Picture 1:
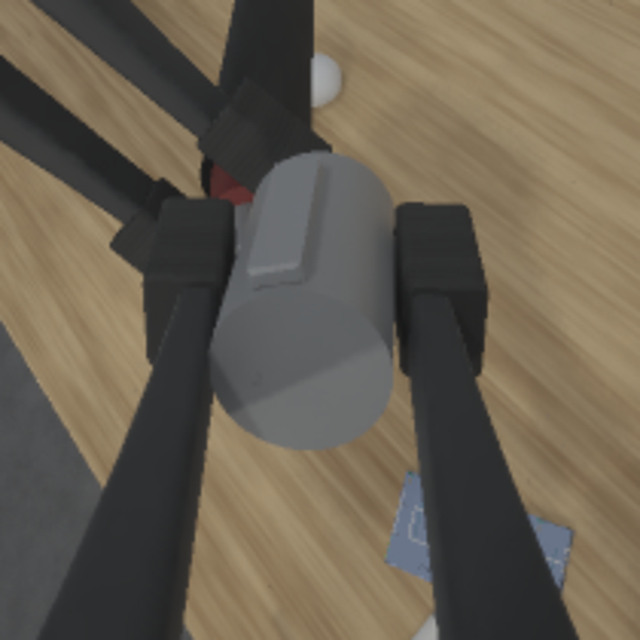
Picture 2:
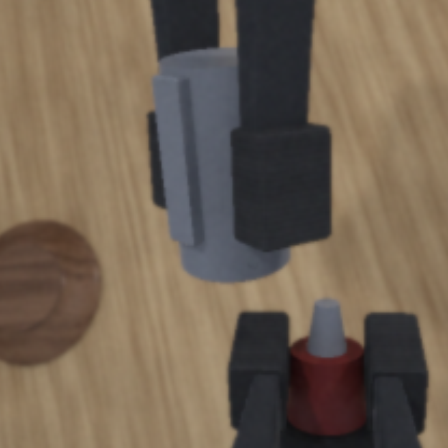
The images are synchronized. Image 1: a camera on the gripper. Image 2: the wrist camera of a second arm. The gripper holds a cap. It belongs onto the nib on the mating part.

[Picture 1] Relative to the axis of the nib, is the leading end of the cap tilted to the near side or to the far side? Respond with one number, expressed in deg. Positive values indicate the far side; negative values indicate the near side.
5.4
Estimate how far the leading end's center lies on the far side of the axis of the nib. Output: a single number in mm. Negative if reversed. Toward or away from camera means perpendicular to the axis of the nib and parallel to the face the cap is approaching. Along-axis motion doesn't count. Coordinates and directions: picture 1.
-13
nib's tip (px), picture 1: (246, 255)
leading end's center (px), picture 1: (323, 217)
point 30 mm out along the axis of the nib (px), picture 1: (231, 393)
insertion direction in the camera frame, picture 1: [0.08, -0.41, 0.91]
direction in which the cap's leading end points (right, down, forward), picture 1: [0.15, -0.31, 0.94]
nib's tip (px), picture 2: (326, 302)
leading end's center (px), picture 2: (236, 259)
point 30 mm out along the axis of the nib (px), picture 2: (327, 138)
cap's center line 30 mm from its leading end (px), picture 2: (222, 96)
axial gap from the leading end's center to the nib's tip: 8 mm
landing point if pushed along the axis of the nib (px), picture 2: (237, 299)
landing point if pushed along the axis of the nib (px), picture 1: (323, 188)
